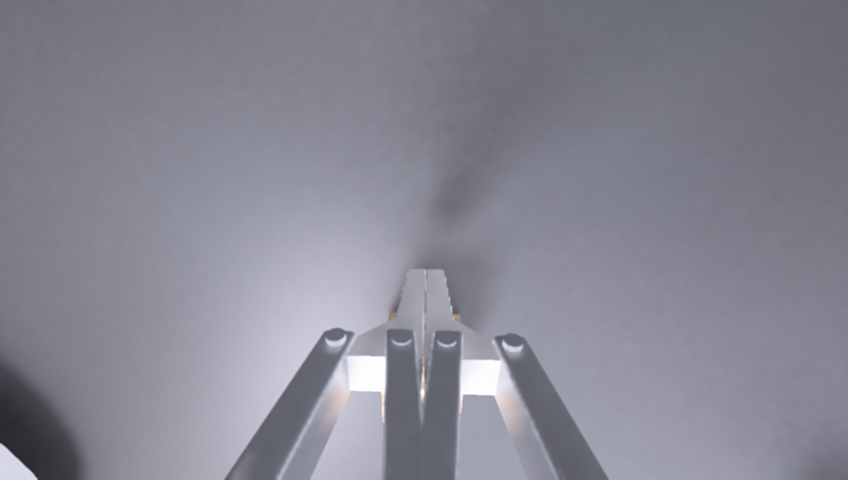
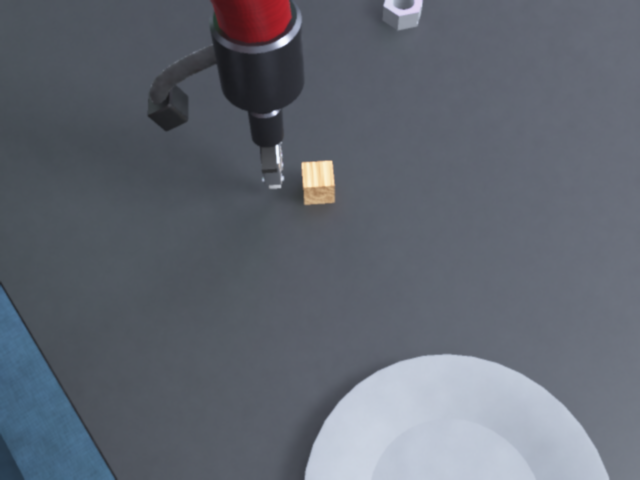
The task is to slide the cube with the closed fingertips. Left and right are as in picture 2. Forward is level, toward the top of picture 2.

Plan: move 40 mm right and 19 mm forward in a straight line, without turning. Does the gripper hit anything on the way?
Yes
